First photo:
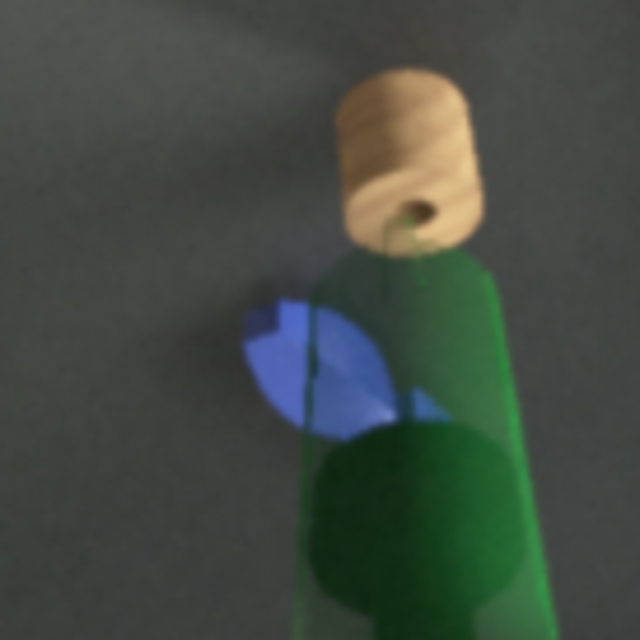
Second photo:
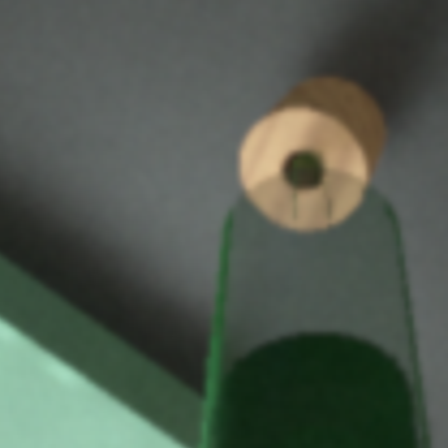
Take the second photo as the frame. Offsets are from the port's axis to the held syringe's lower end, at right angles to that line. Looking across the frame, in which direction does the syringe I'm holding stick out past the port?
To the right.
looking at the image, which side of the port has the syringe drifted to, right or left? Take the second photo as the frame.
right
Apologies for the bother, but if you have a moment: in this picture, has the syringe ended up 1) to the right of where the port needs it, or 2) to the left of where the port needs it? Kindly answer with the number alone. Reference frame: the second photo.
1
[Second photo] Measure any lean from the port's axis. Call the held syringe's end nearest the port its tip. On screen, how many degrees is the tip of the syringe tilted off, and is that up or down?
13°, up
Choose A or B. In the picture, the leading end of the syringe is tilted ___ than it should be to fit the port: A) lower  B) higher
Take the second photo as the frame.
B
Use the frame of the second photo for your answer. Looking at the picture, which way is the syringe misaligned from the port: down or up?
Up
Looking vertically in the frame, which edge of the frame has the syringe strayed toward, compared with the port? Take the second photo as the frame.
The top edge
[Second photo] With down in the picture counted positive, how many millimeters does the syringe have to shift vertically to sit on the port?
1.6 mm
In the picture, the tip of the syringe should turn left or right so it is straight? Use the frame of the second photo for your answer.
right
